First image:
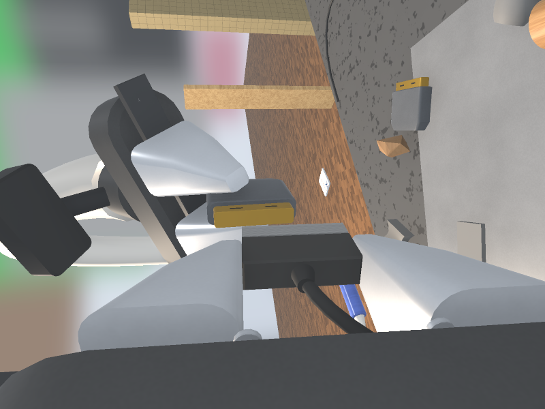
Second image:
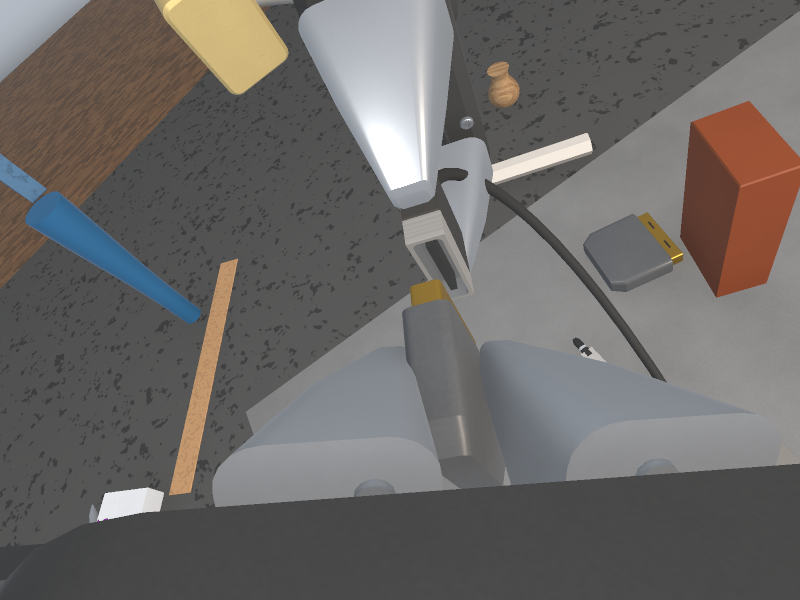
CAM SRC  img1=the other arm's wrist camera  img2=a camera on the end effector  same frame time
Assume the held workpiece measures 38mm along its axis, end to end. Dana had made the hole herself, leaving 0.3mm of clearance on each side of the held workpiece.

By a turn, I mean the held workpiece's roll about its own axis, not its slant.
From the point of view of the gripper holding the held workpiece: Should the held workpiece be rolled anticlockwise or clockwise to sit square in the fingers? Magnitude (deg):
Clockwise, 22°
